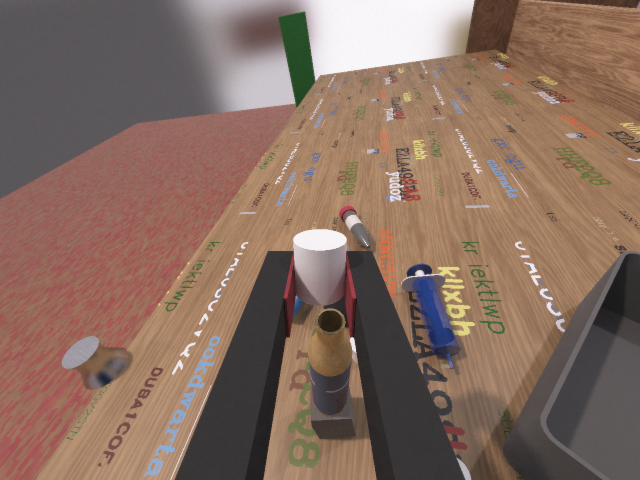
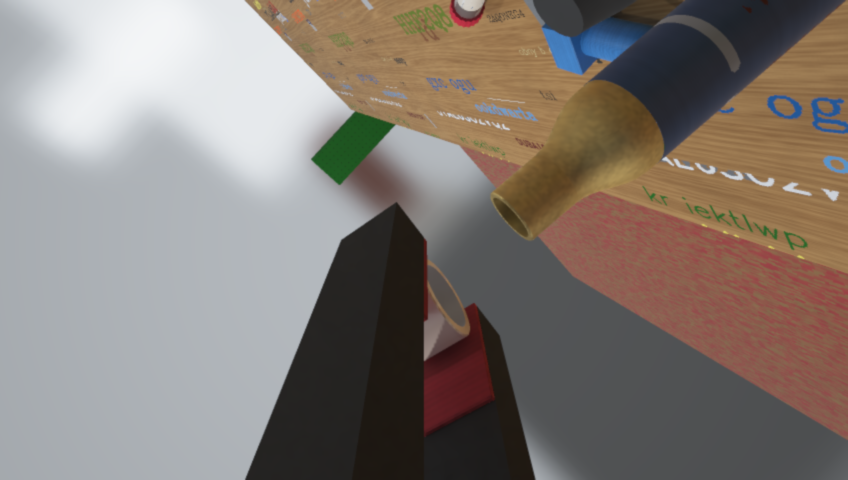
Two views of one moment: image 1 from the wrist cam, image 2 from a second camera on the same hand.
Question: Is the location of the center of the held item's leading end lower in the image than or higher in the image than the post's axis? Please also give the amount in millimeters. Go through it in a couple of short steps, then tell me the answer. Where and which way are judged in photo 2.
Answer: Leading end at [445, 295], post at [510, 217]
Gap along the axis ≈ 21.7 mm
Pushed straight on, it lands at [520, 231]
Its miss has a component of 17.0 px down in the image
Scale that way ≈ 4.57 px/mm
Offset = 17.0 / 4.57 = 3.7 mm
Answer: 3.7 mm lower

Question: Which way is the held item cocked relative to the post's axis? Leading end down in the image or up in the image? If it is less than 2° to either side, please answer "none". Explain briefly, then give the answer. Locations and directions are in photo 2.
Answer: Leading end at [445, 295]
10 mm back along its center line: [408, 317]
If it were straight, that would be at [410, 325]
The difference has a component of 6.8 px up in the image
At about 4.56 px/mm, that's 6.8 / 4.56 = 1.5 mm
Its tail end leans asin(1.5 / 10) = 9° that way, so its leading end points down in the image
Answer: Down

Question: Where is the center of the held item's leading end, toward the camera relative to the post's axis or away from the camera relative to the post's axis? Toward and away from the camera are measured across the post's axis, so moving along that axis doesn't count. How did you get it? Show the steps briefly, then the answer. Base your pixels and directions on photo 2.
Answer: Photo 2: leading end at [445, 295], post at [510, 217]
Photo 1: leading end at [320, 291], post at [330, 320]
Let g be the gap along the axis, d the offset away from photo 2's camera, and s the offset downward in photo 2
s ≈ 3.7 mm
In photo 2 it looks 21.6 mm out along the axis: 0.98 g + 0.22 d = 21.6
In photo 1 it looks 11.4 mm out along the axis: 0.52 g + 0.76 d - 0.38 s = 11.4
Solving: g = 21.6 mm, d = 2.1 mm
Answer: Away

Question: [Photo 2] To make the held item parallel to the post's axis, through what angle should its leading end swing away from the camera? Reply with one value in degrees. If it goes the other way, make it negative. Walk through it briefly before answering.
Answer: If it were straight, the held item would be seen about 89° from end-on
It's seen about 105° from end-on
Its tail end leans 105 - 89 = 16° away from the camera, so its leading end points toward the camera
Answer: +16
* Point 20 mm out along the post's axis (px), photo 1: [330, 293]
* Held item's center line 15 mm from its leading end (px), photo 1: [320, 257]
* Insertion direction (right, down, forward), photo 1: [0.02, 0.75, 0.66]
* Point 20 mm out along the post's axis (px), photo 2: [440, 277]
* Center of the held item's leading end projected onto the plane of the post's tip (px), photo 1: [321, 320]
